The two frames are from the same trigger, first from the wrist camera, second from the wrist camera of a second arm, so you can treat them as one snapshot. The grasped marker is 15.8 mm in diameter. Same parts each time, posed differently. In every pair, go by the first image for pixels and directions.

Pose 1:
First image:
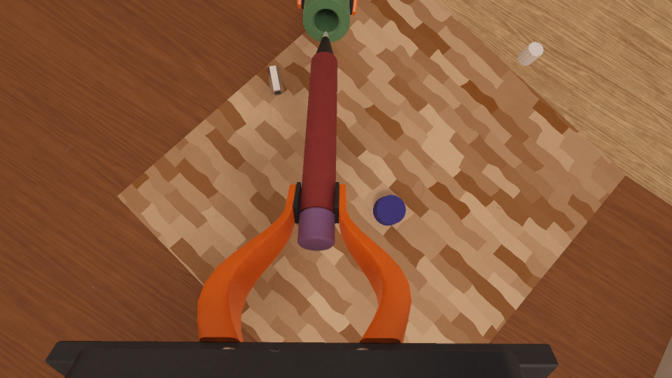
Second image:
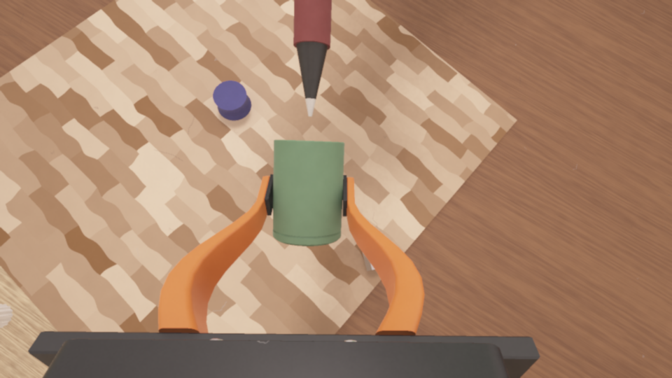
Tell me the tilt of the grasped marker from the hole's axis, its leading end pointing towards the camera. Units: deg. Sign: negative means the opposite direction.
0

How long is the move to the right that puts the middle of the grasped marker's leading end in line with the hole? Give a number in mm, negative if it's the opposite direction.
0.0

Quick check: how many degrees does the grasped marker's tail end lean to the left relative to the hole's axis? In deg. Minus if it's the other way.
0

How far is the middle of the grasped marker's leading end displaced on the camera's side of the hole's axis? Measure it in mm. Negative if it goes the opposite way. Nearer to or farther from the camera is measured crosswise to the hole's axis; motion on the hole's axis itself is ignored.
0.0

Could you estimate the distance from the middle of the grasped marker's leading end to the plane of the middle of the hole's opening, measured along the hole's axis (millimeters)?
10.7 mm

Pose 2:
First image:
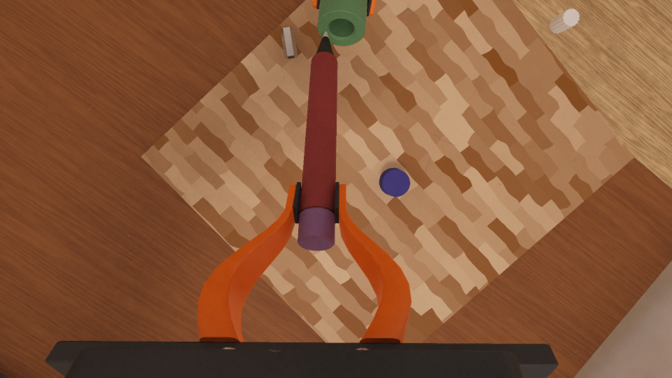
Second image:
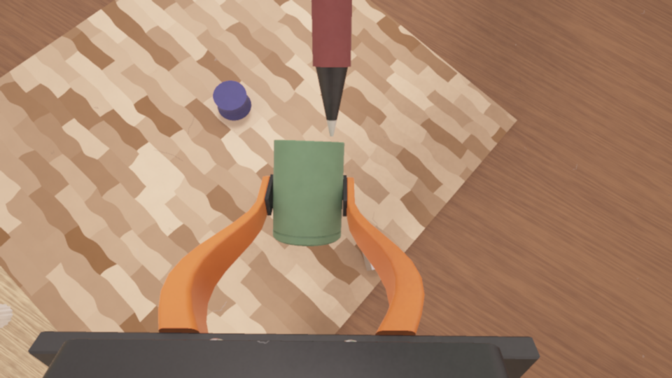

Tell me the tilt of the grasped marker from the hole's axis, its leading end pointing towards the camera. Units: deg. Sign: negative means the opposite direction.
-15

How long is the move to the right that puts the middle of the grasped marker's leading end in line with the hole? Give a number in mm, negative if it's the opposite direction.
9.8

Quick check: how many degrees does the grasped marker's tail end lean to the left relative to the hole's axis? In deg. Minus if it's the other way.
-2

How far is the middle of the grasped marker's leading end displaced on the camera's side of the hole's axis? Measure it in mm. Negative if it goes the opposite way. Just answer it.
-1.0

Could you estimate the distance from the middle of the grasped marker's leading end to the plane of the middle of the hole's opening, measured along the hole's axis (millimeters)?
2.5 mm

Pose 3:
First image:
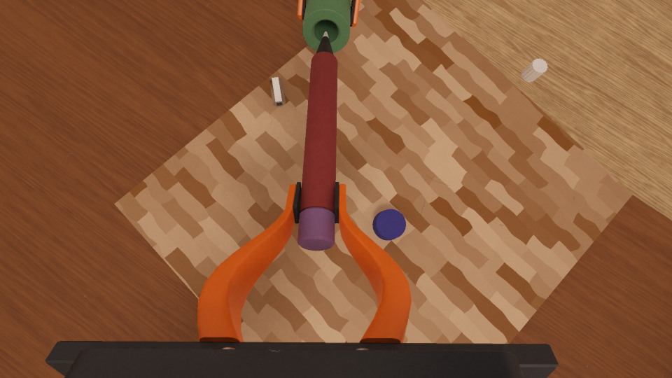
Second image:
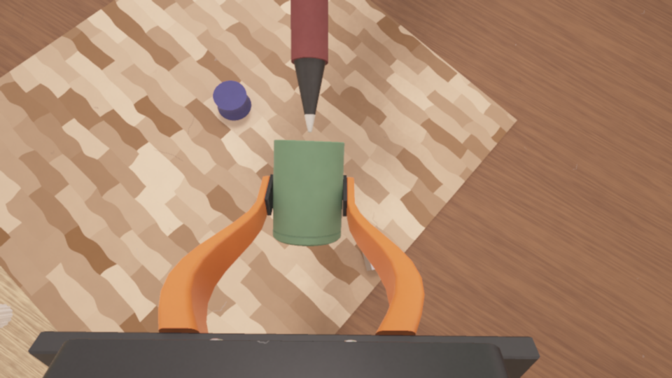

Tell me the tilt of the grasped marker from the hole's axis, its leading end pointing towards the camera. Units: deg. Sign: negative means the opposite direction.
2

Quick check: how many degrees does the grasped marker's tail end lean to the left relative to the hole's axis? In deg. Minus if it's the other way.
-2

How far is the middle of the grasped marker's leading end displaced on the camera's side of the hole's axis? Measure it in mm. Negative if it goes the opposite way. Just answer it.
2.7

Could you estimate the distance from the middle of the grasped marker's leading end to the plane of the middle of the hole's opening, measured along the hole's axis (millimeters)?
3.7 mm
